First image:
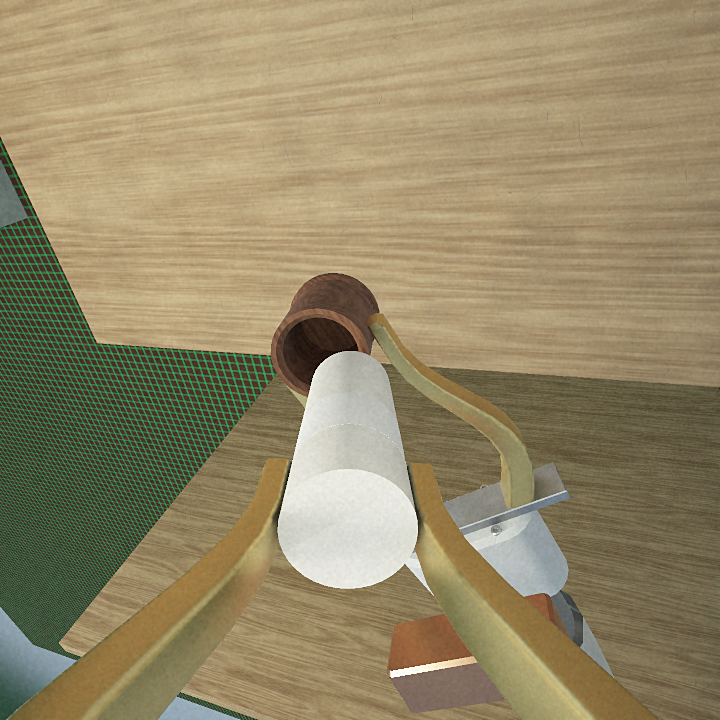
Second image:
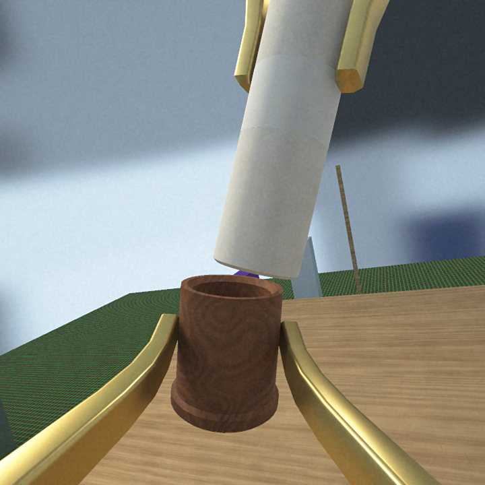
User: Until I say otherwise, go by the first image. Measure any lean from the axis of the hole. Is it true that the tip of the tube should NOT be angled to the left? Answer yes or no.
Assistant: yes

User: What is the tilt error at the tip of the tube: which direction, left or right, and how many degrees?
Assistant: Left, 3°

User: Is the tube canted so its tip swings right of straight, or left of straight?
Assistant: Left

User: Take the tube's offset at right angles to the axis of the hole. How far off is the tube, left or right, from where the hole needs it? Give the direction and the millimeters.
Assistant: 13.6 mm right

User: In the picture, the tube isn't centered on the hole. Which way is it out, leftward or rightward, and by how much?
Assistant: Rightward, 13.6 mm

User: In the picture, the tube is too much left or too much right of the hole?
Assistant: Too much right

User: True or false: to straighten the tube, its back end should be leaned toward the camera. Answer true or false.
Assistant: false

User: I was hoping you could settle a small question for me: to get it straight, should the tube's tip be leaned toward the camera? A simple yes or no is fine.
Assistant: Yes

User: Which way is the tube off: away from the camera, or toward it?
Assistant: away

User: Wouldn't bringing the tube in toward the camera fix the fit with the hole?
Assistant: Yes
